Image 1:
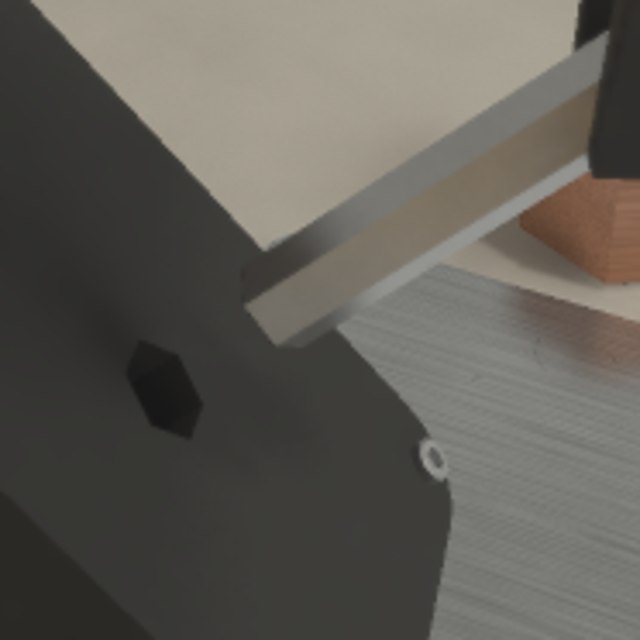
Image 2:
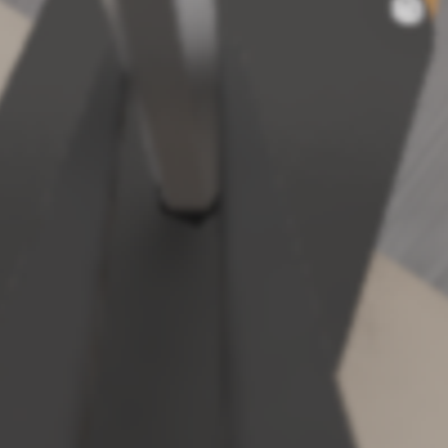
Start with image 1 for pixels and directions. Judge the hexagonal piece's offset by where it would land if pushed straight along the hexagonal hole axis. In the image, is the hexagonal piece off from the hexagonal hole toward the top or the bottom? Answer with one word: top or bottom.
top

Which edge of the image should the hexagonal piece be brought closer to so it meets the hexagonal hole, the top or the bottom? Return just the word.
bottom

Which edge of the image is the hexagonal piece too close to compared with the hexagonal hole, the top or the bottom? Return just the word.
top

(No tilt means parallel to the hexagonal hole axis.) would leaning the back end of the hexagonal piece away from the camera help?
no

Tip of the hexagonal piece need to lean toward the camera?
No

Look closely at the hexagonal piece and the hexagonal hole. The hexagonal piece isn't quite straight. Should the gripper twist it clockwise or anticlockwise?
clockwise

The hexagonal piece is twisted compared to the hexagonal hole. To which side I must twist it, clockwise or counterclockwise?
Clockwise

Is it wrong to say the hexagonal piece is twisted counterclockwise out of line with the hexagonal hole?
No
